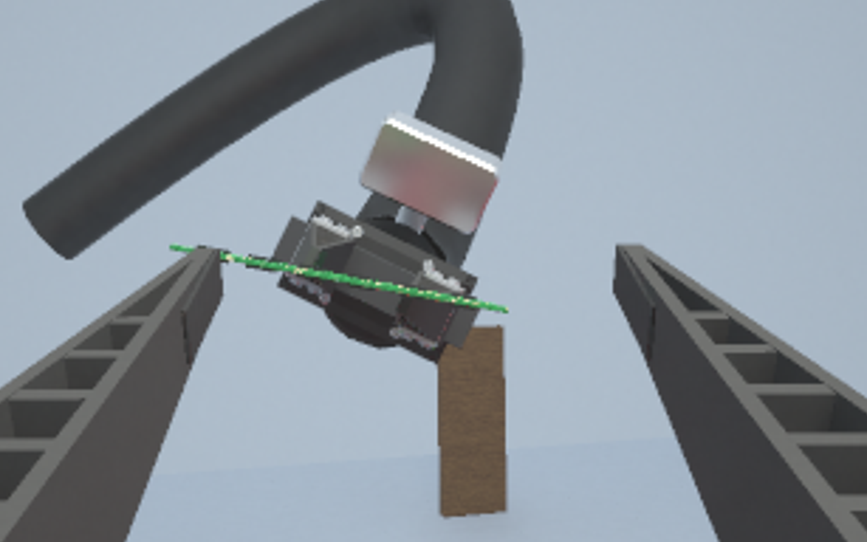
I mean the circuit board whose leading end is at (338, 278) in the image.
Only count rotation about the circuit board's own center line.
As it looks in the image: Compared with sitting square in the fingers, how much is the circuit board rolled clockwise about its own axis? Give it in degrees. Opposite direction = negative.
-15
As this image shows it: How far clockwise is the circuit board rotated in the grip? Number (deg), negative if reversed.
-15
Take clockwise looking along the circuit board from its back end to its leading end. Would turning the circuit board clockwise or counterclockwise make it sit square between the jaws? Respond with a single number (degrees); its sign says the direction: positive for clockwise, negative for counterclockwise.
-15
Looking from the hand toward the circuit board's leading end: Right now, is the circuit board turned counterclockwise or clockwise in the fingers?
clockwise
